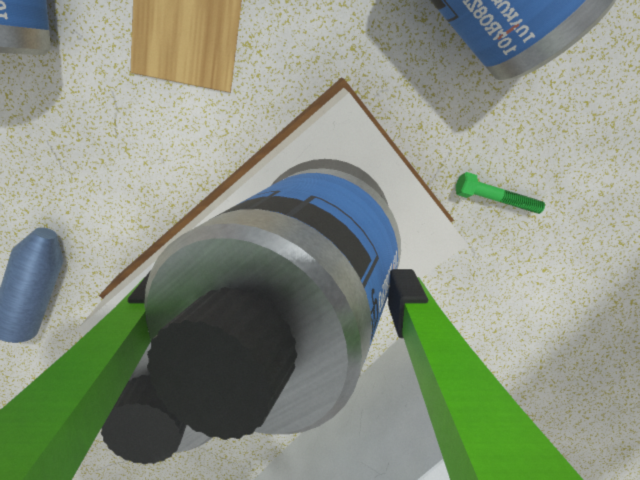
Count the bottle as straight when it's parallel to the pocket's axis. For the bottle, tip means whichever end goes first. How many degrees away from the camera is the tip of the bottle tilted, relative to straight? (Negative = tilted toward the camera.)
4°
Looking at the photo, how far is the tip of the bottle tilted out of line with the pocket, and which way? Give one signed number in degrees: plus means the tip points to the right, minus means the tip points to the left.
18°
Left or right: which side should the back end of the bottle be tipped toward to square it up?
Right
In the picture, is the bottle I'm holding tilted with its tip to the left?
No
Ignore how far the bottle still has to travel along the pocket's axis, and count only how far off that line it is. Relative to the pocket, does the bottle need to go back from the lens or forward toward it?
Back from the lens, 3 mm.
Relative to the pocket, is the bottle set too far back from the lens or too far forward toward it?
Too far forward toward the lens, 3 mm.
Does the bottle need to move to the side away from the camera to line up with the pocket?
Yes
